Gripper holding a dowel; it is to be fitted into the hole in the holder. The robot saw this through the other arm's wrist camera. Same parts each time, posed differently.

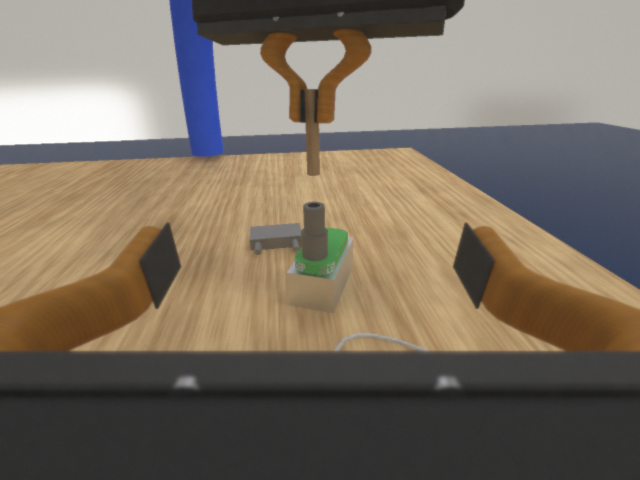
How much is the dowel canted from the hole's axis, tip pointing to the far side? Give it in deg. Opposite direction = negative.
0

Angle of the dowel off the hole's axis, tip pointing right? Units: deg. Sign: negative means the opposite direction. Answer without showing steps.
0

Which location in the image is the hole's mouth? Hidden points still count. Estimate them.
(313, 205)

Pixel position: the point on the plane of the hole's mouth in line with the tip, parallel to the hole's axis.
(314, 206)

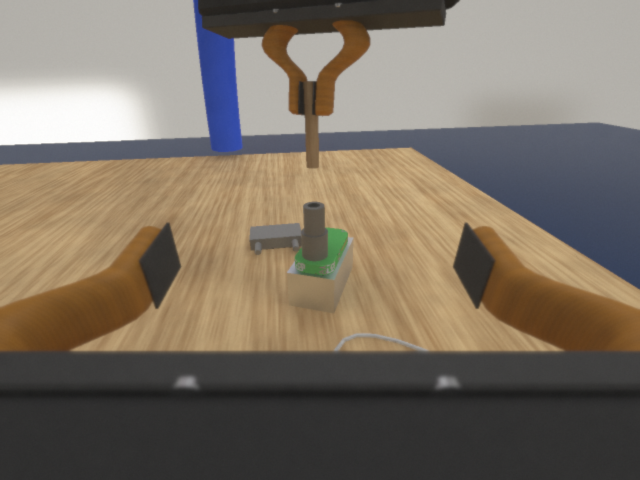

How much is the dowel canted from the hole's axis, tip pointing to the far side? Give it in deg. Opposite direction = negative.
0

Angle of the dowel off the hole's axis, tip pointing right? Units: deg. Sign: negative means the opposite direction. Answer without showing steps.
0

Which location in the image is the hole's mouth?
(313, 205)

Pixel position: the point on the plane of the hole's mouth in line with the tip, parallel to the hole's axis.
(313, 205)

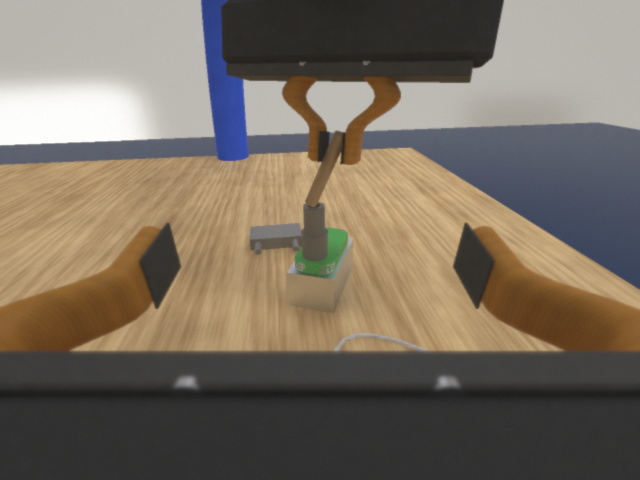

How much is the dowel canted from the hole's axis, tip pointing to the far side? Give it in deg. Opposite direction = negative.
11

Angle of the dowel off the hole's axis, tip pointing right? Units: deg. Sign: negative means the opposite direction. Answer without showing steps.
-22

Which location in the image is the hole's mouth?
(313, 205)

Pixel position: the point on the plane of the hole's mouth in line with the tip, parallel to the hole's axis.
(311, 207)

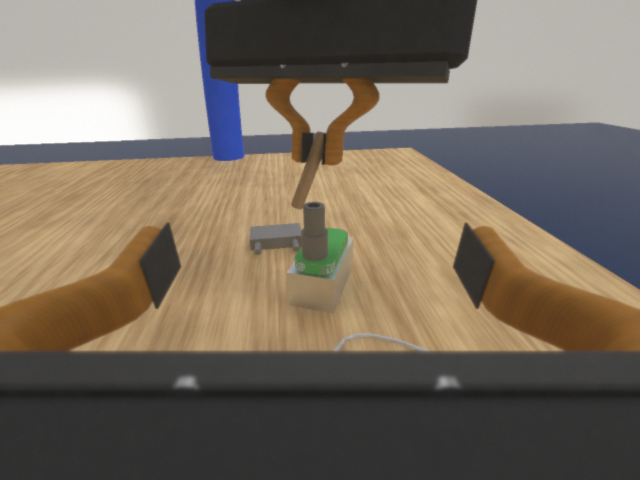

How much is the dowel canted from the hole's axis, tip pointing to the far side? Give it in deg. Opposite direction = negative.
5

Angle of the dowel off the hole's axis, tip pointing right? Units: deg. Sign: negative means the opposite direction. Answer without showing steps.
-21

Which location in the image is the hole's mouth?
(313, 205)

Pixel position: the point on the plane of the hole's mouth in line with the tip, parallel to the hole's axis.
(297, 208)

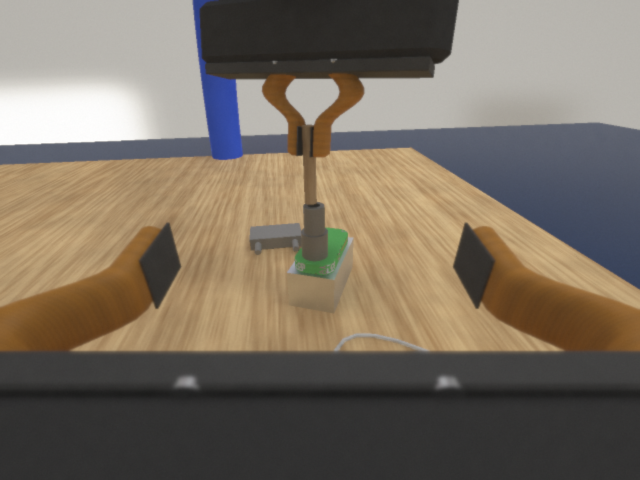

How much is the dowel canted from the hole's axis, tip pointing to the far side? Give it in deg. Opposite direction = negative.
0

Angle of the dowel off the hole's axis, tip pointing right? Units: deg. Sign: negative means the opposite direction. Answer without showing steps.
0

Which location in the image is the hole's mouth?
(313, 205)

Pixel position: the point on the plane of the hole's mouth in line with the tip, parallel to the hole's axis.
(310, 204)

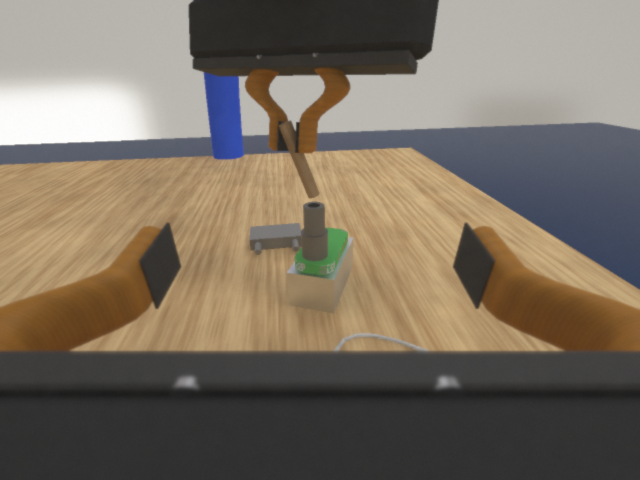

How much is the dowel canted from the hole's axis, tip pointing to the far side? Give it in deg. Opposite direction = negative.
2

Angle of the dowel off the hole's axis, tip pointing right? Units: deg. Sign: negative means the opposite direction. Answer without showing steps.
19

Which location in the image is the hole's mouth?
(313, 205)

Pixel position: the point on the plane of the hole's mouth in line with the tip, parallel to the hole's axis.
(314, 204)

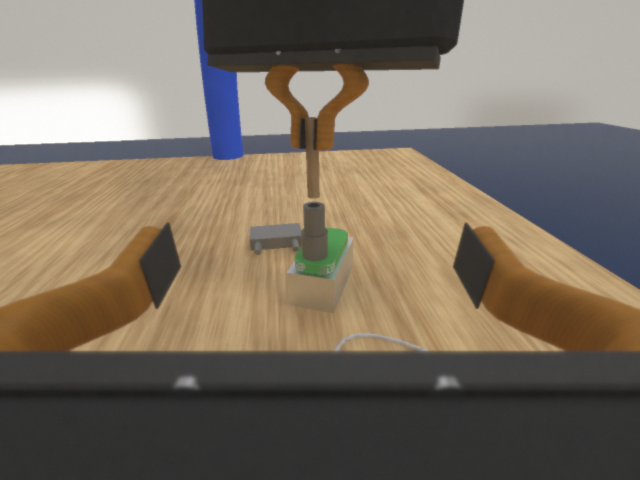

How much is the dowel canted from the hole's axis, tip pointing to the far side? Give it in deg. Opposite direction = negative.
0

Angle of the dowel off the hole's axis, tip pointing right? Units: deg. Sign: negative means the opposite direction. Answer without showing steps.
0

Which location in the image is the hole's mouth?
(313, 205)

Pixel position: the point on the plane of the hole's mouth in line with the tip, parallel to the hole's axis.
(313, 205)

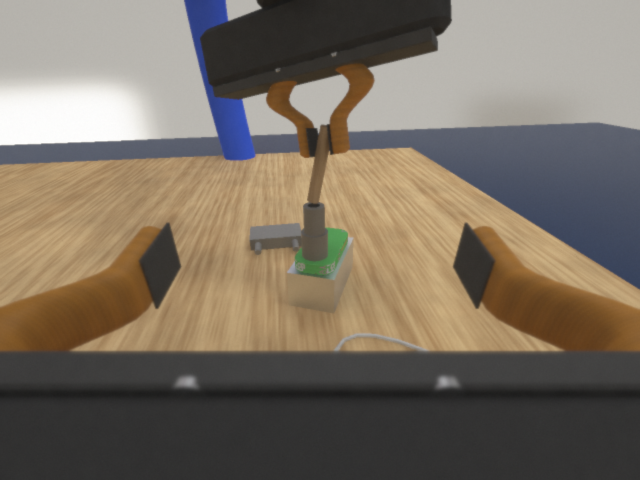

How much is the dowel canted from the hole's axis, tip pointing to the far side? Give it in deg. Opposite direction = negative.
4

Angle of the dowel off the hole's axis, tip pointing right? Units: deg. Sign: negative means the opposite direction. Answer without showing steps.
-11

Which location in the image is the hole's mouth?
(313, 205)

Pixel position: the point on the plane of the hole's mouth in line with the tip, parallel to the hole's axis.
(313, 203)
